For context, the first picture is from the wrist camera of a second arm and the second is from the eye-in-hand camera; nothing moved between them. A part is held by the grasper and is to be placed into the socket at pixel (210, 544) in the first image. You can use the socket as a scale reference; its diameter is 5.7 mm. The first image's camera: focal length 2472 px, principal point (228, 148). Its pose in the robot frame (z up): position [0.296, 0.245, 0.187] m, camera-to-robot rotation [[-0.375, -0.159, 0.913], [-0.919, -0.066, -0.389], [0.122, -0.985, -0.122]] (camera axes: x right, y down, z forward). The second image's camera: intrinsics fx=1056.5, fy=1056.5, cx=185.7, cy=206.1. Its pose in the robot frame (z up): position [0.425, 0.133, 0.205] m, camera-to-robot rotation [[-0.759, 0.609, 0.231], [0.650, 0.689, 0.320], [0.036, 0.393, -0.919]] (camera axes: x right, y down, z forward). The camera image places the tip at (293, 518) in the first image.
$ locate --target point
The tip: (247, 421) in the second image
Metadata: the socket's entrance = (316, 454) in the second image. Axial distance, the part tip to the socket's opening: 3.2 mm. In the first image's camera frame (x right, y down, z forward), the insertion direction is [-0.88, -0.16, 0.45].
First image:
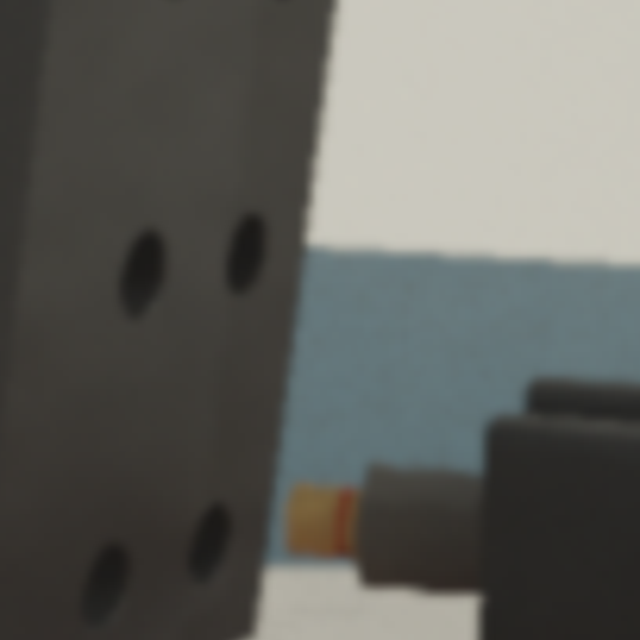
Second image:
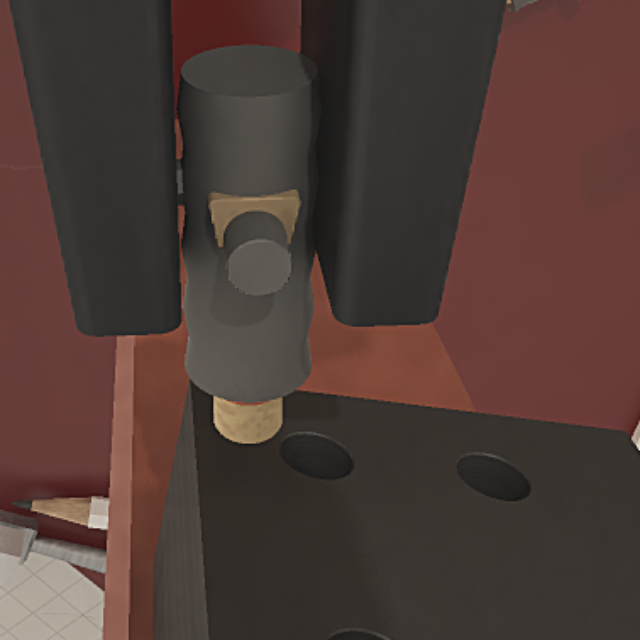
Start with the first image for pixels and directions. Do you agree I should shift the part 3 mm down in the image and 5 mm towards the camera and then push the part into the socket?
No. Tilt the part's tail end 9° down in the image and 9° towards the camera, pivoting on its tip. Then make that move, and slide it straight in.
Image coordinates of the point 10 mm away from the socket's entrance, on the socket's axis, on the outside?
(340, 579)
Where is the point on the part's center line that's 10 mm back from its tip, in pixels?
(432, 530)
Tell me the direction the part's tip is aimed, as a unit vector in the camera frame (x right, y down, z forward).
[-0.96, -0.04, 0.28]
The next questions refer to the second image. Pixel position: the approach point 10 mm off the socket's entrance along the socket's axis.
(345, 342)
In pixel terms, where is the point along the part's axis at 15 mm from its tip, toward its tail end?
(248, 247)
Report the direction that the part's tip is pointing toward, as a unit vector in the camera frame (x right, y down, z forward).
[0.03, 0.87, 0.49]
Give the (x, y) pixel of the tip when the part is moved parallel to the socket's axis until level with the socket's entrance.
(239, 457)
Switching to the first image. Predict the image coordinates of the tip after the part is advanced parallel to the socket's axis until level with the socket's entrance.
(253, 508)
